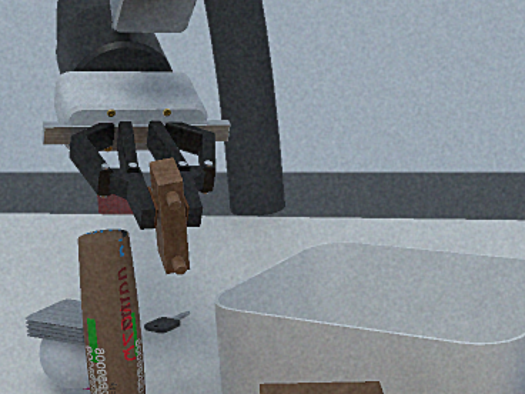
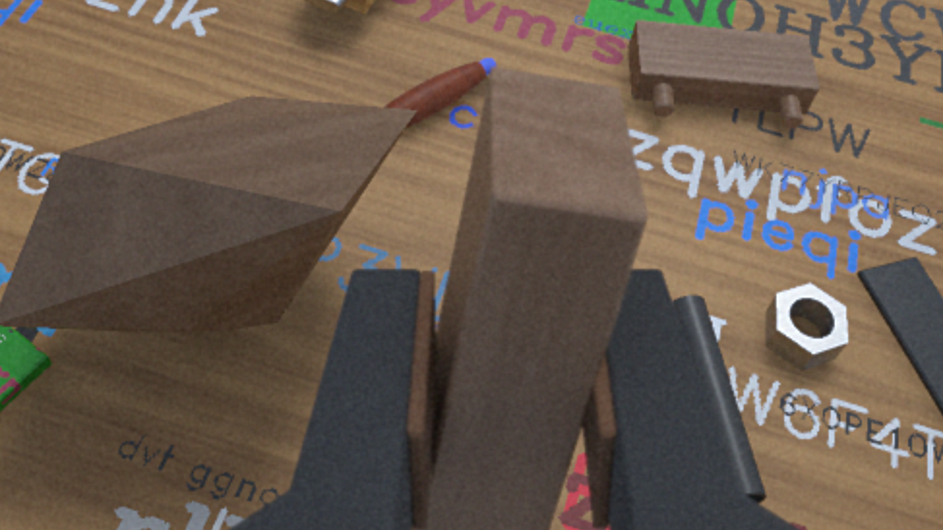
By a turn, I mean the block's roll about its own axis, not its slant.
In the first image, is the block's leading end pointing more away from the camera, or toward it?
Toward
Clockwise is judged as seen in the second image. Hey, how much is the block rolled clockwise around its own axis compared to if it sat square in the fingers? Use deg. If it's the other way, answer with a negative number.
10
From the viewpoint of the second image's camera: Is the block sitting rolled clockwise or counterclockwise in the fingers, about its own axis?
Clockwise
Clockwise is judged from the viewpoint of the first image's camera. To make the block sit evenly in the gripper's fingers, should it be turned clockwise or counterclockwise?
Clockwise
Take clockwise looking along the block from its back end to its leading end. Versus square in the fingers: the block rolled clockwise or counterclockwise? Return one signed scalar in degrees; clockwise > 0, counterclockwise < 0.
10
